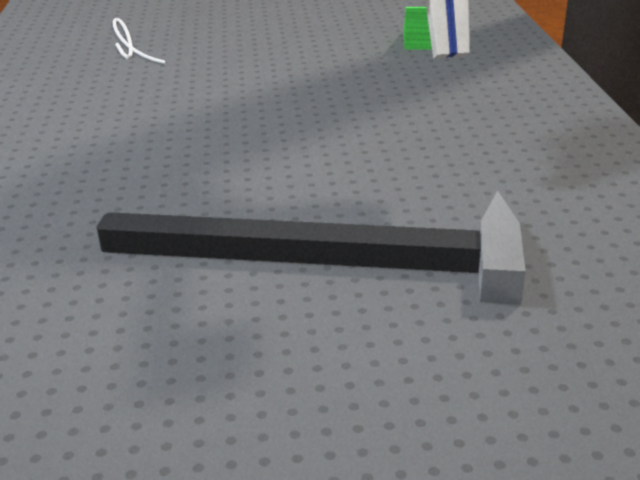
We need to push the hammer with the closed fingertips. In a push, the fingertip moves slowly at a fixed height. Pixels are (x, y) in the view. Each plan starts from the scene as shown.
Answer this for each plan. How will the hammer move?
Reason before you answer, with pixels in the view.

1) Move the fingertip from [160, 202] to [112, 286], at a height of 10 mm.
Center of mass: [466, 250]
Looking along the push, its line passes 176 mm right of the center of mass.
Pushing on the right turns it counterclockwise.
Answer: It slides, and turns counterclockwise by about 20° (seen from above).

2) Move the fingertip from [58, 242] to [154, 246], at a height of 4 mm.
Center of mass: [466, 250]
The line of the push goes through the center of mass.
That leaves almost no lever to turn it.
Answer: It slides along with almost no turn.
